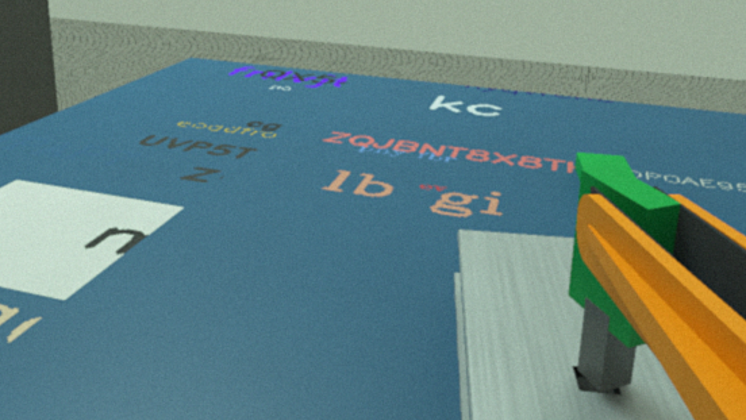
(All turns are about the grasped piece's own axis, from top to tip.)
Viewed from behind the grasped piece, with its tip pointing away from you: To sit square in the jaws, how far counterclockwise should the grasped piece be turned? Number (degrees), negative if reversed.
-19
